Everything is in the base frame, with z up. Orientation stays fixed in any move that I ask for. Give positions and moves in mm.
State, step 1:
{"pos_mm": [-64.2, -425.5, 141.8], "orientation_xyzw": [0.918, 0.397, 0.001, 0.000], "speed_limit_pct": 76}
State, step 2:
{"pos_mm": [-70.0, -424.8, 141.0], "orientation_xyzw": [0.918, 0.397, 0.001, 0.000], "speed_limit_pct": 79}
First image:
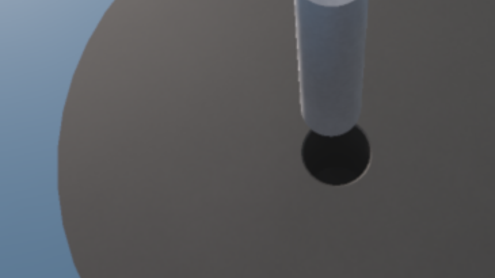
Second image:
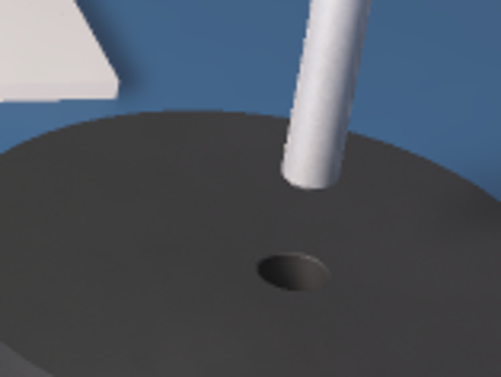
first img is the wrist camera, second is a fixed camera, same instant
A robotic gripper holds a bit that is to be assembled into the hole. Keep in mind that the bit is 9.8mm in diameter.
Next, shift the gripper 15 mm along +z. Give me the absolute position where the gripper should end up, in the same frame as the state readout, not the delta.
[-70.0, -424.8, 156.0]
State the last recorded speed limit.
79%
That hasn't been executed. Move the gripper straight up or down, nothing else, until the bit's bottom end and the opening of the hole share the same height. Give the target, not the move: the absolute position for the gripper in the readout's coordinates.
[-70.0, -424.8, 122.4]
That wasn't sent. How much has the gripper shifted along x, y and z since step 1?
[-5.8, 0.7, -0.8]
